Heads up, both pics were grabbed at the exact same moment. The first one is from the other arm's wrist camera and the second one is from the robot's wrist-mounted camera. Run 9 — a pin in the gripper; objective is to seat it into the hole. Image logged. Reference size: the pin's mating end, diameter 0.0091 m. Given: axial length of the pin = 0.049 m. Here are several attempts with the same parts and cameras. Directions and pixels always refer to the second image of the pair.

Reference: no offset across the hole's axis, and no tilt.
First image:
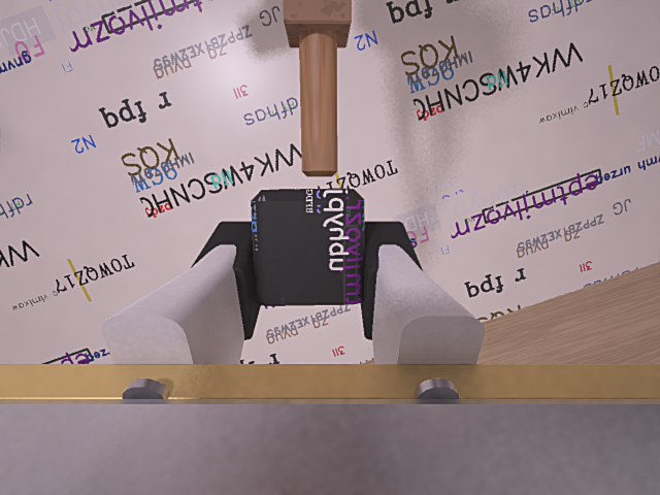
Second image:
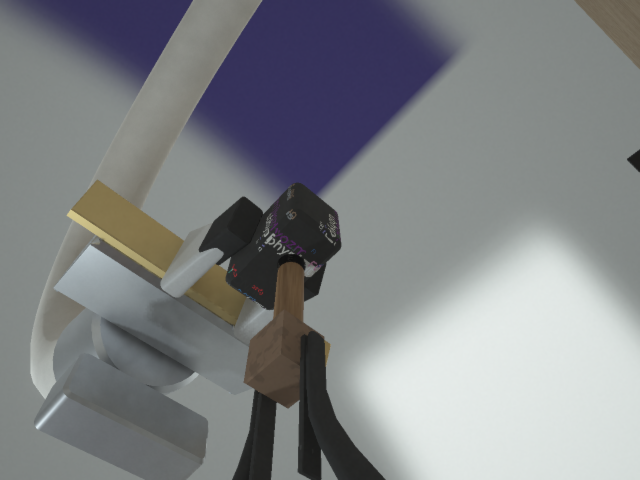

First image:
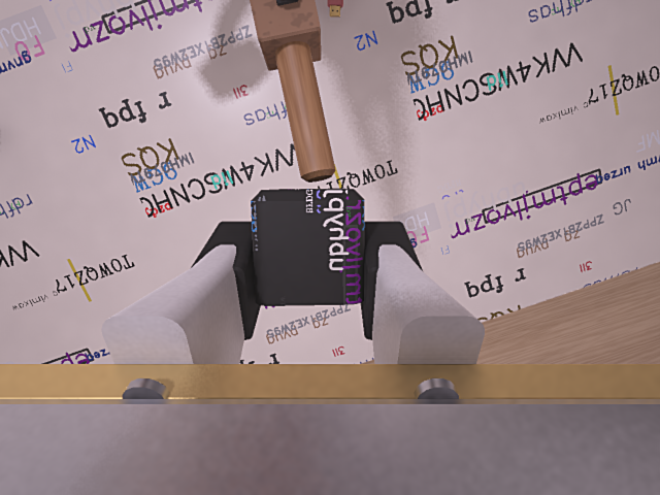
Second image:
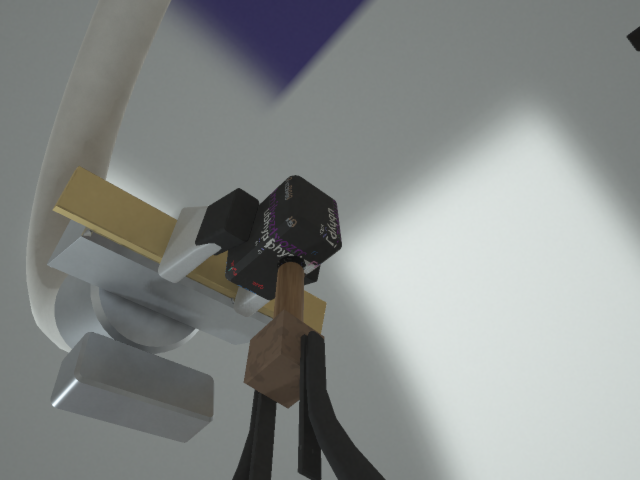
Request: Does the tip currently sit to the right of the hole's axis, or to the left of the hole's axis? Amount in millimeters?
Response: left, 0.2 mm

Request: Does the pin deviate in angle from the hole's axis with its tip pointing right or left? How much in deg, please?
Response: right, 2°

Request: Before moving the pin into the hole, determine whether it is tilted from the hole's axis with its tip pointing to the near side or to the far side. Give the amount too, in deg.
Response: far side, 14°

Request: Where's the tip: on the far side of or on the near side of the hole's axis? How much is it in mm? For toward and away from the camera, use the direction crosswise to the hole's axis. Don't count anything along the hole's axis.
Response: 0.0 mm

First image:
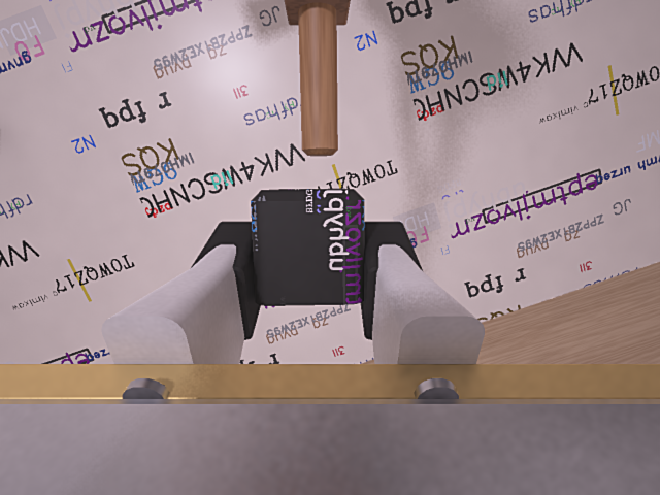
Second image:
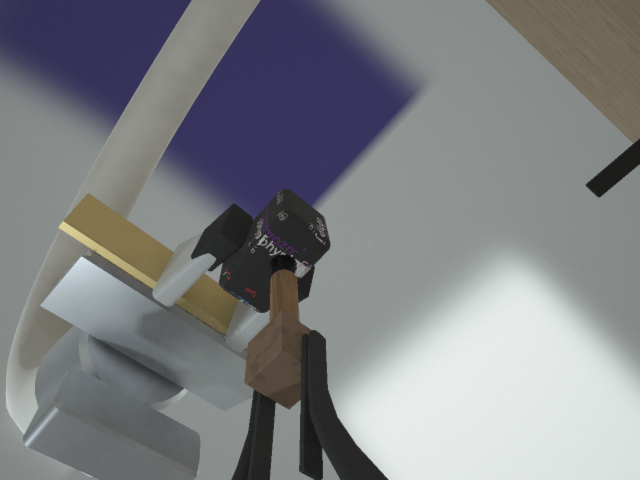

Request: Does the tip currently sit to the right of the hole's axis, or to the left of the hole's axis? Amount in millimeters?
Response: right, 0.1 mm

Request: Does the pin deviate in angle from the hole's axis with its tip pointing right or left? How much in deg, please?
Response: 0°

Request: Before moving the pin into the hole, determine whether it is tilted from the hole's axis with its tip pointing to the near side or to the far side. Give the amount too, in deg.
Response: 0°

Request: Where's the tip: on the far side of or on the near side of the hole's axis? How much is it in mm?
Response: far side, 0.2 mm

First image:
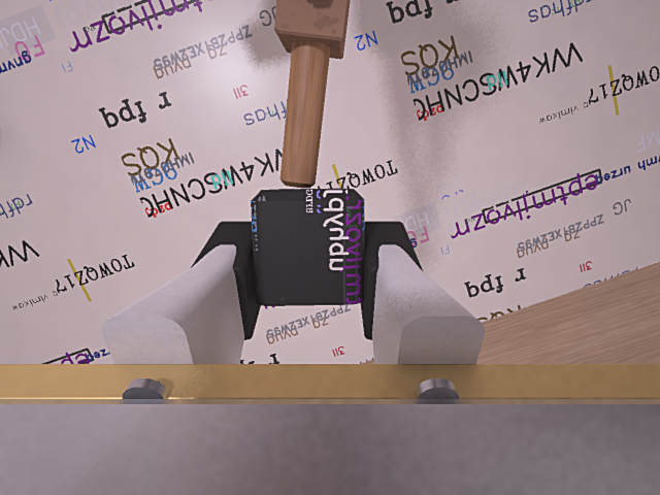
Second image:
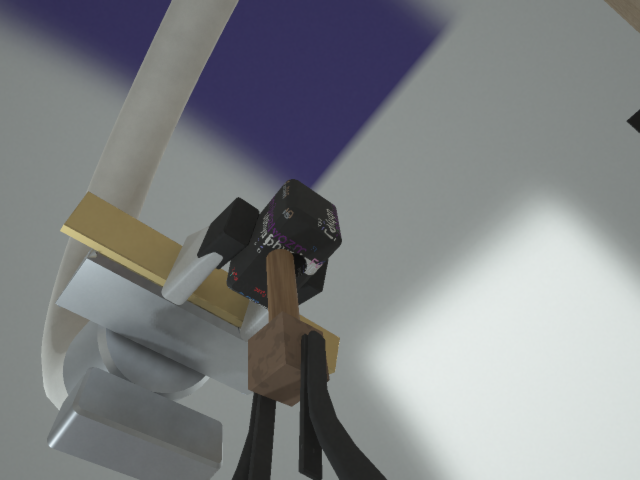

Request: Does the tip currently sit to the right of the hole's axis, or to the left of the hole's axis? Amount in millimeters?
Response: left, 4.3 mm

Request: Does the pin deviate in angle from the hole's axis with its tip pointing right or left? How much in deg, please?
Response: left, 4°

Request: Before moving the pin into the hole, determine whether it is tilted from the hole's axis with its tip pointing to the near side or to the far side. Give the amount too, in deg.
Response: near side, 8°

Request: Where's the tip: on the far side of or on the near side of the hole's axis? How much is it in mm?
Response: near side, 4.0 mm

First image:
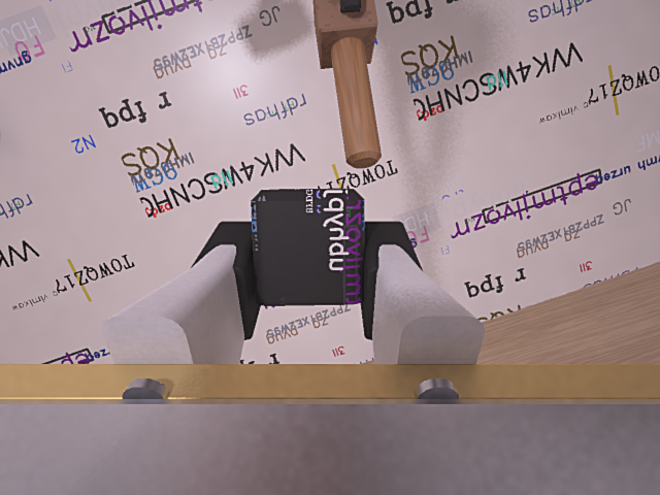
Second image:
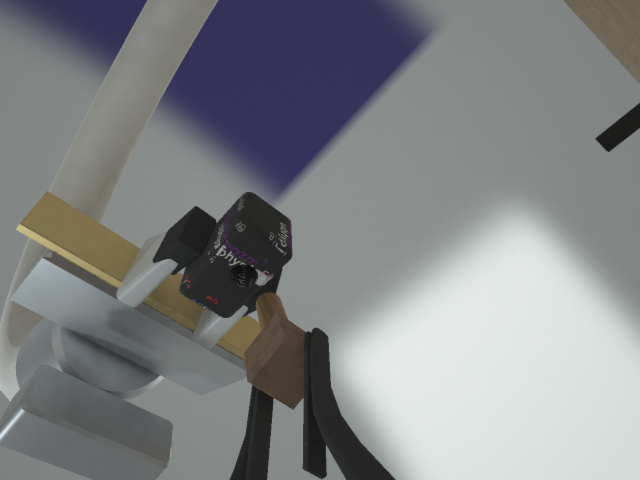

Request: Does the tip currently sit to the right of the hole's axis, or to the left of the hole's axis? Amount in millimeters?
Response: right, 9.2 mm

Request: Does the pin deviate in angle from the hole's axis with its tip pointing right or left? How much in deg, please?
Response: left, 6°

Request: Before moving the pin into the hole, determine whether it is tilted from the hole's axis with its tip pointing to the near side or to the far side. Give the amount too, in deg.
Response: far side, 20°

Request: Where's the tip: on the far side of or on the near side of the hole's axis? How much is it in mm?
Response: far side, 6.6 mm
